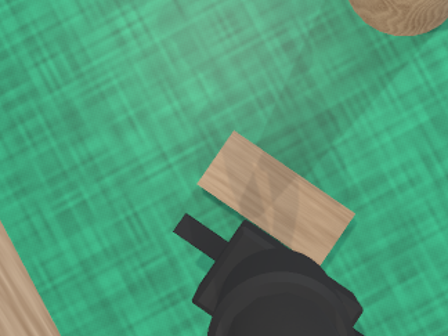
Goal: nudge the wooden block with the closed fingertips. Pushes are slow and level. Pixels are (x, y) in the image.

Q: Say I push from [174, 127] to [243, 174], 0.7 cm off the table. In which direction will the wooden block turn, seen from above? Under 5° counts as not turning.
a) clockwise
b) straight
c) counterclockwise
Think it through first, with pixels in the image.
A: In the image, it goes mostly right.
The center of mass is at [275, 197].
The push's line passes through the center of mass.
Pushing right, through the center of mass, slides it with almost no turn.
Answer: b
